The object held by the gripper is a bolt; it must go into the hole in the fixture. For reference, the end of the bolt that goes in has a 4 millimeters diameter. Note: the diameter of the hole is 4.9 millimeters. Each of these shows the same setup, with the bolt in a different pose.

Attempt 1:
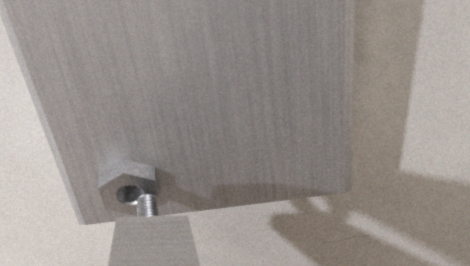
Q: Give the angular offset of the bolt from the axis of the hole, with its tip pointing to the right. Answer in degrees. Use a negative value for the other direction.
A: -3

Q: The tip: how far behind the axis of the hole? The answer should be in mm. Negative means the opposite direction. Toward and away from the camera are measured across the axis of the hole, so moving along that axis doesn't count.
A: 0

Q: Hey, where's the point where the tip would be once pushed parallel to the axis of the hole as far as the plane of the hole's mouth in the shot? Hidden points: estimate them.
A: [147, 196]

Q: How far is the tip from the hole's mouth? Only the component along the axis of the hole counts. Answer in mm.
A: 1 mm

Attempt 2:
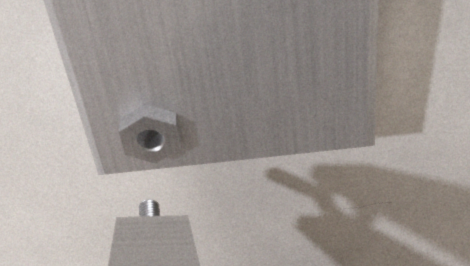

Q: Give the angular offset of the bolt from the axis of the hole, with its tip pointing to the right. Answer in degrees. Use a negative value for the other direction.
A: -3

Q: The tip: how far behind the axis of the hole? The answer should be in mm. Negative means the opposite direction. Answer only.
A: 10

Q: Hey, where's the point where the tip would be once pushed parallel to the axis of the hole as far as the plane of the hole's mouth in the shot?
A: [149, 176]

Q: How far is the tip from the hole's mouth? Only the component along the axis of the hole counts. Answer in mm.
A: 7 mm

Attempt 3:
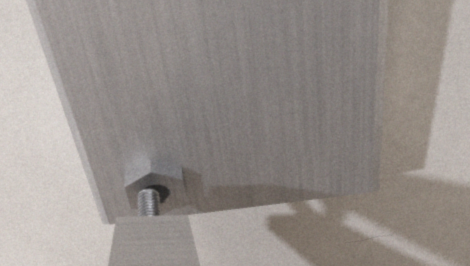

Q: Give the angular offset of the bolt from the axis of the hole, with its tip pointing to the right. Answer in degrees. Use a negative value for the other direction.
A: -1

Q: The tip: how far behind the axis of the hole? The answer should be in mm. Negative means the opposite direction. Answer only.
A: 0

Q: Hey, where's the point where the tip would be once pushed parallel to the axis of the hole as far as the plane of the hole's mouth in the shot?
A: [148, 193]

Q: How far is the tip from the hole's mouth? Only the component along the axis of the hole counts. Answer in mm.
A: 0 mm

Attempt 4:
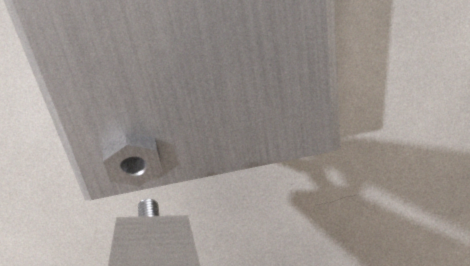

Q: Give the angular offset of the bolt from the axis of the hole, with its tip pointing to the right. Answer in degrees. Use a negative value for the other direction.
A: 2

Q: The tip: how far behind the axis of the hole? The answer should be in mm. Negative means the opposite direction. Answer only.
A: 1

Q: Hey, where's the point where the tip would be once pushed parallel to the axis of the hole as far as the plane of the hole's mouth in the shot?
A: [143, 167]

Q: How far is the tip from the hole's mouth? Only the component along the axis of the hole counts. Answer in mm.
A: 10 mm

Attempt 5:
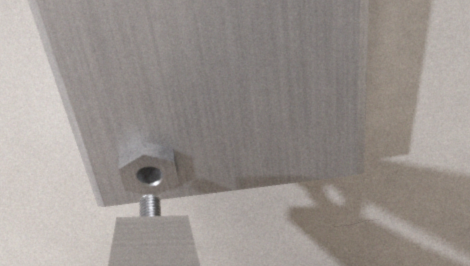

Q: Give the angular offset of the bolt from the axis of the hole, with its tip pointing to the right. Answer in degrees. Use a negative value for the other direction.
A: 0

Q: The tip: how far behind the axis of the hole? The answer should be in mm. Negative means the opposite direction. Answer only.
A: 0

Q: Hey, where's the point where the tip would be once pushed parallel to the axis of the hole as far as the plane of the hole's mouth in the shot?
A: [149, 176]

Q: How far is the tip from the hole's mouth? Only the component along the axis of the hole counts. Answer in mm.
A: 6 mm

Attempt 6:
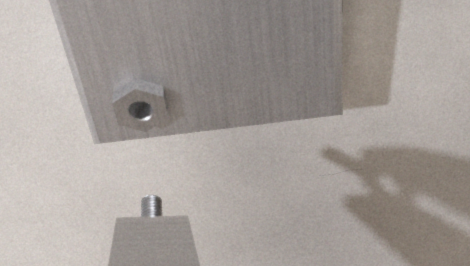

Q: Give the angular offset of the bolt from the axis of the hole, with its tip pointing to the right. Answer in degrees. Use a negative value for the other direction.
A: 0

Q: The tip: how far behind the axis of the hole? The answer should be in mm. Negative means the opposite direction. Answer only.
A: 2

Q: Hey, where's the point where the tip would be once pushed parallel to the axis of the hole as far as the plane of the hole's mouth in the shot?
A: [151, 119]

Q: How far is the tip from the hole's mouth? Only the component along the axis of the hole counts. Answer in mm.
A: 22 mm

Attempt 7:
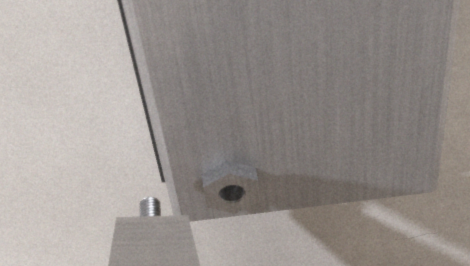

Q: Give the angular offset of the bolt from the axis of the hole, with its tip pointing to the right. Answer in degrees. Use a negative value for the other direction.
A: 0

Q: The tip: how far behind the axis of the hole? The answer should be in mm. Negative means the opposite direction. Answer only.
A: -7

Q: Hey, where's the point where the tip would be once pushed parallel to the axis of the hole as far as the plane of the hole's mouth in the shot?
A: [149, 176]

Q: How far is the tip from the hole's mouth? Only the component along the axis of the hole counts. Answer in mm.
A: 7 mm
